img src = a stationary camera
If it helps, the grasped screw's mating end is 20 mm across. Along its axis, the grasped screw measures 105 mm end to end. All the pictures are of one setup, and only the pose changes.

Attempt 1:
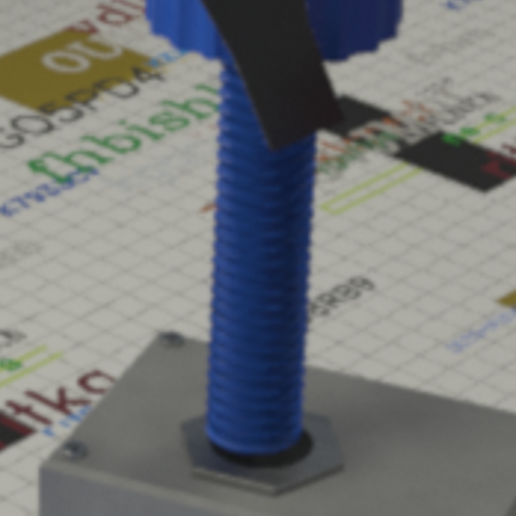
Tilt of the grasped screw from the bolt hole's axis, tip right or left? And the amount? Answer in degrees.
0°
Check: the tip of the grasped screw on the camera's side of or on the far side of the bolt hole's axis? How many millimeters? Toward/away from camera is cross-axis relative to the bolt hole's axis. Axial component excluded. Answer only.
Far side, 1.4 mm
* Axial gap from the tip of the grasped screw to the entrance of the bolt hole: 1.4 mm

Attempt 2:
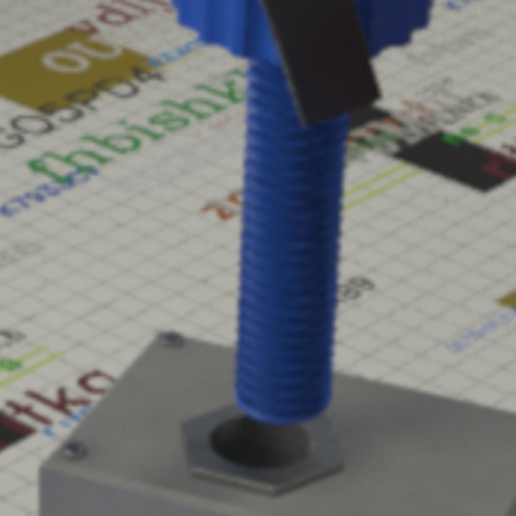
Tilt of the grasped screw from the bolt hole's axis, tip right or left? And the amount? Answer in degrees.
Right, 1°
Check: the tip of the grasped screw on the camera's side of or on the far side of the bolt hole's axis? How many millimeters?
Far side, 3.6 mm
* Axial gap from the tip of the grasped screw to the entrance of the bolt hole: 8.2 mm

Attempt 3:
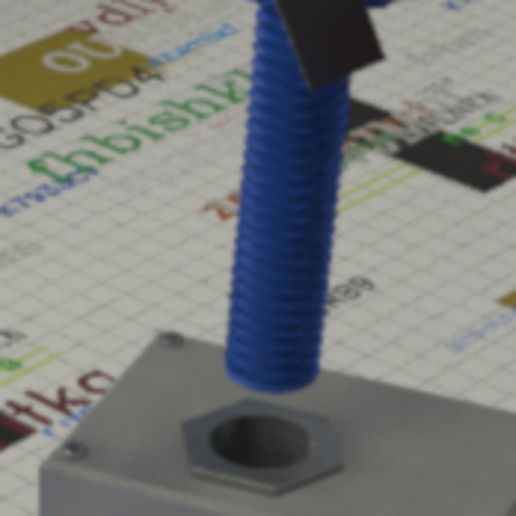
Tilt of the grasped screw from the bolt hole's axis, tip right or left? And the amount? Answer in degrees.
Left, 2°
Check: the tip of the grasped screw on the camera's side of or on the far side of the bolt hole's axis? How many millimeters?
Far side, 8.4 mm
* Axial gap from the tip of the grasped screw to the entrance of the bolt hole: 11.8 mm

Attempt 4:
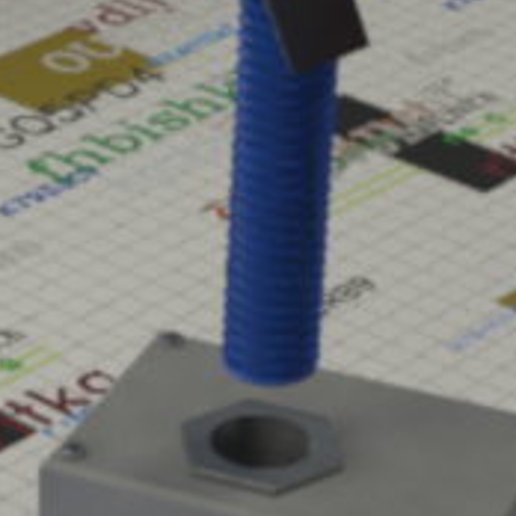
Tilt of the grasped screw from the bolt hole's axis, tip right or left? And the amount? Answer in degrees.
0°
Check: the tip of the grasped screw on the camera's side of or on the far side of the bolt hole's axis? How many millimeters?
Far side, 1.7 mm
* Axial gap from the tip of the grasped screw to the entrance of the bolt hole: 17.3 mm
